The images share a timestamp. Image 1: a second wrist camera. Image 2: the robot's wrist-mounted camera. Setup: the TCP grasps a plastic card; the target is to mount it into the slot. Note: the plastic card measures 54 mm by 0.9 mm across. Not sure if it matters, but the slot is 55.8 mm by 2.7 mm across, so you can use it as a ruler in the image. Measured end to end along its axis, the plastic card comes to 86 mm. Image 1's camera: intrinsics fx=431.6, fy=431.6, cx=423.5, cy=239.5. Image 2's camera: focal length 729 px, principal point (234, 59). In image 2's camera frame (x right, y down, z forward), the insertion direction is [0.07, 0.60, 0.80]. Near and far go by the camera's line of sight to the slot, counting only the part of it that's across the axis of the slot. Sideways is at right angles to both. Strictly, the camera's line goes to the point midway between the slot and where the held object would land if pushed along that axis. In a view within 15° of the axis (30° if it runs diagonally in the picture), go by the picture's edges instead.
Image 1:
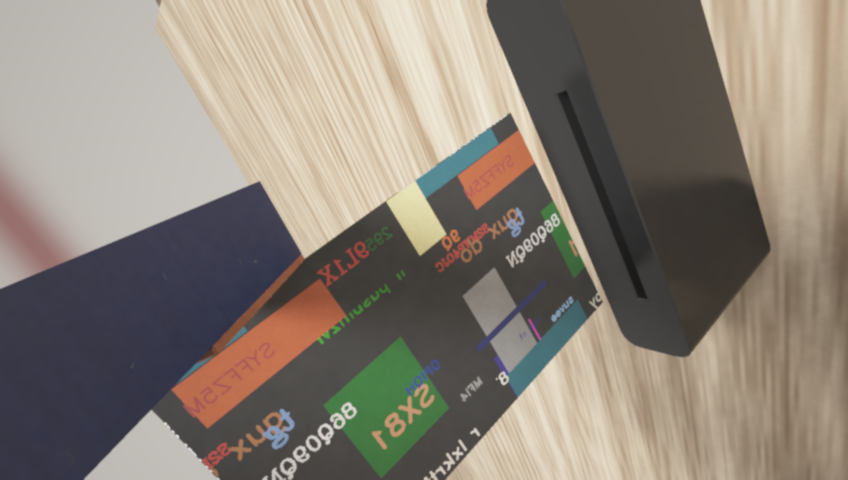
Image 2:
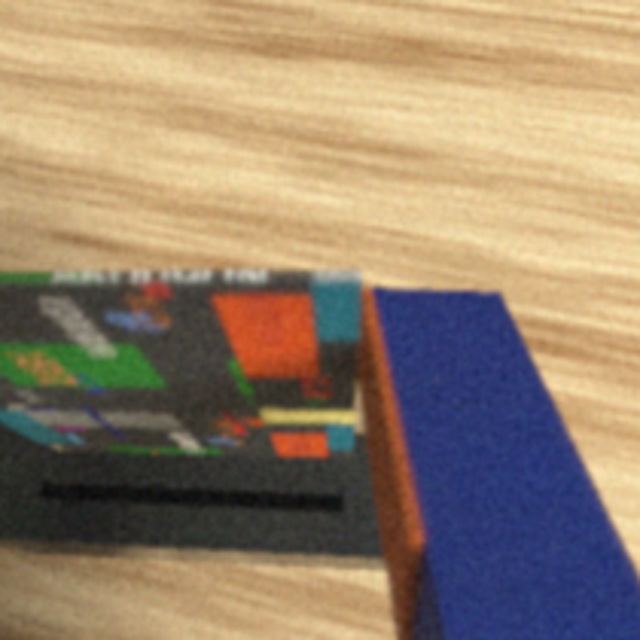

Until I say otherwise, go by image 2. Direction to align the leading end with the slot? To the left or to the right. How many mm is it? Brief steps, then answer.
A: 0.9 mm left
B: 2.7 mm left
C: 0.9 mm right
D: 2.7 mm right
Leading end at (199, 450), slot at (188, 495)
Gap along the axis ≈ 8.4 mm
Pushed straight in, it lands at (204, 458)
Its miss has a component of 14.3 px to the right
Scale that way ≈ 5.38 px/mm
Offset = 14.3 / 5.38 = 2.7 mm
=> B
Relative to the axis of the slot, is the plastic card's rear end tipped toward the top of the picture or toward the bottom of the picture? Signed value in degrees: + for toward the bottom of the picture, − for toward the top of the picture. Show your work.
Leading end at (199, 450)
50 mm back along its center line: (135, 381)
If it were straight, that would be at (156, 381)
The difference has a component of 0.5 px toward the top of the picture
At about 8.63 px/mm, that's 0.5 / 8.63 = 0.1 mm
Its rear end leans asin(0.1 / 50) = 0° that way
=> 0
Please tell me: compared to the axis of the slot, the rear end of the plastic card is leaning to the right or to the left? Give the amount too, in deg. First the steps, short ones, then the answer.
Leading end at (199, 450)
50 mm back along its center line: (135, 381)
If it were straight, that would be at (156, 381)
The difference has a component of 21.0 px to the left
At about 8.02 px/mm, that's 21.0 / 8.02 = 2.6 mm
Its rear end leans asin(2.6 / 50) = 3° that way, so its leading end points to the right
=> left, 3°
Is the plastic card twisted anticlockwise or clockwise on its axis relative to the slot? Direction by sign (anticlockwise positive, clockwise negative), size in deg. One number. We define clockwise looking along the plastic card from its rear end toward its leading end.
0
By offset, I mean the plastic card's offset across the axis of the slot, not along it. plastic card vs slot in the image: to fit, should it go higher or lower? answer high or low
low
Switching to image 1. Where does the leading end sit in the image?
(559, 214)
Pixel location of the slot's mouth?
(604, 204)
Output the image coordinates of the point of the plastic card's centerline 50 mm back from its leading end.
(406, 355)
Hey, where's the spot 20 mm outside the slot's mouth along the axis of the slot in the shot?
(551, 249)
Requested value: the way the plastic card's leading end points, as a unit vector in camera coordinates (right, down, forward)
[0.72, -0.57, 0.39]
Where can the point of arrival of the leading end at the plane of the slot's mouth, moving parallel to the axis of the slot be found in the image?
(580, 197)
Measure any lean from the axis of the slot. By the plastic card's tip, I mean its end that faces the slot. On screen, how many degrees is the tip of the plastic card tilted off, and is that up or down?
3°, up
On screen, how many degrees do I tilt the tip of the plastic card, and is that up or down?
3°, down
